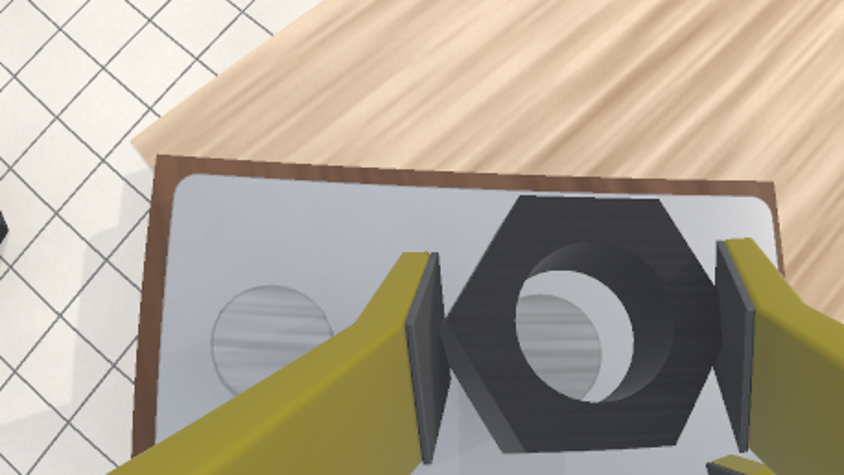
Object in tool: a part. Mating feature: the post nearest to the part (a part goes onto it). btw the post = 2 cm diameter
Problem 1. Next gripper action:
It's lined up and straight, so push it straight on.
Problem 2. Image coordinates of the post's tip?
(543, 352)
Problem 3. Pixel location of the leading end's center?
(564, 339)
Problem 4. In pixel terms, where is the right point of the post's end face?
(599, 353)
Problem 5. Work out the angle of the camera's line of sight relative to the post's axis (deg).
14 degrees
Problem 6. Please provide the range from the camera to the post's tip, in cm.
14.0 cm
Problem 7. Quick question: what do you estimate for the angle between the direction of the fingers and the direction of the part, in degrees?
38 degrees
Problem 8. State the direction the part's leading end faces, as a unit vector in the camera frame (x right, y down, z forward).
[-0.21, 0.43, 0.88]
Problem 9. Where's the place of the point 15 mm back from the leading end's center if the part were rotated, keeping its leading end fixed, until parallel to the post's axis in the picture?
(591, 322)
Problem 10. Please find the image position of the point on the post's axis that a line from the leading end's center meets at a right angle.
(564, 339)
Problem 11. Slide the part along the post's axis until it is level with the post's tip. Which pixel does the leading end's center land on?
(543, 352)
